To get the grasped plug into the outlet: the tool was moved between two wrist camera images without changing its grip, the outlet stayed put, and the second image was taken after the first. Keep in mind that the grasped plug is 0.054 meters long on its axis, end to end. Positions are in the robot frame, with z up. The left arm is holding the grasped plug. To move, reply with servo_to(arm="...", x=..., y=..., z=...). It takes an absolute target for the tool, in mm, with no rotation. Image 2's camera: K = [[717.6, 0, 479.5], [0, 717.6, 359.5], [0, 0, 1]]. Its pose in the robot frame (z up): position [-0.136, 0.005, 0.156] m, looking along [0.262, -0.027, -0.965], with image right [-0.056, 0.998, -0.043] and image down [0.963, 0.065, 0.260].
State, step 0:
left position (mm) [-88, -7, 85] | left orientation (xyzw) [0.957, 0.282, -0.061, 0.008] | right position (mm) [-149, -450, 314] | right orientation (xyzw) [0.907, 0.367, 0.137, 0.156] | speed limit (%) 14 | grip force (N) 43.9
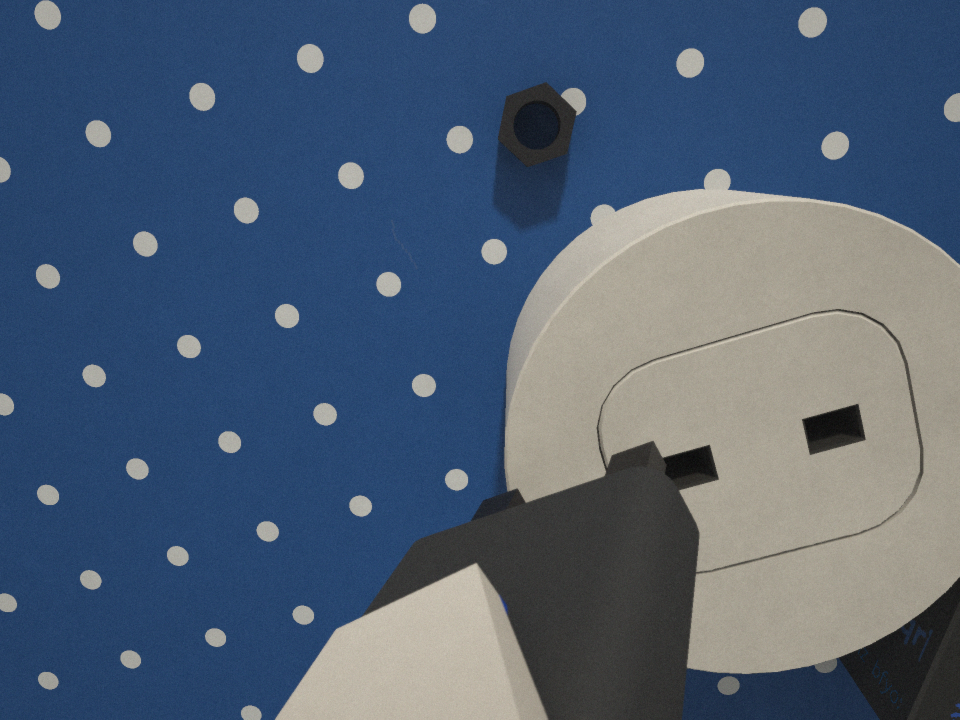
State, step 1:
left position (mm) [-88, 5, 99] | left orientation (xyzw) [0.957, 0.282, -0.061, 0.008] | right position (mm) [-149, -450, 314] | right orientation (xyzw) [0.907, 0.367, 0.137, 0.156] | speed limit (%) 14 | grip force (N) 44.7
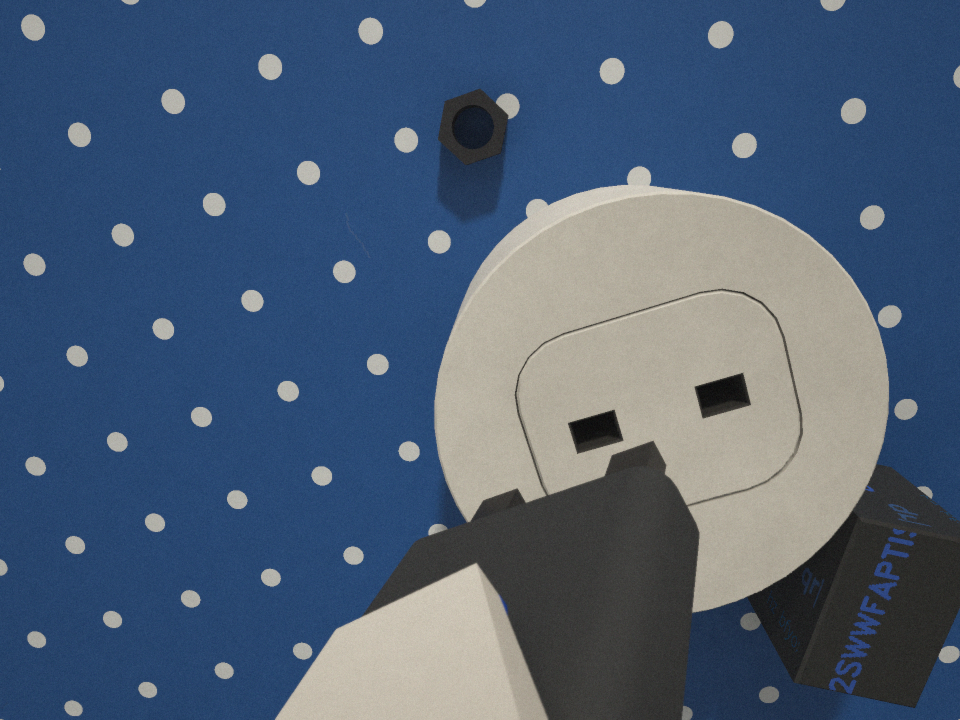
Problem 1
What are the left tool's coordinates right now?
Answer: [-88, 5, 99]

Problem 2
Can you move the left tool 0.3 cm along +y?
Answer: servo_to(arm="left", x=-88, y=8, z=99)
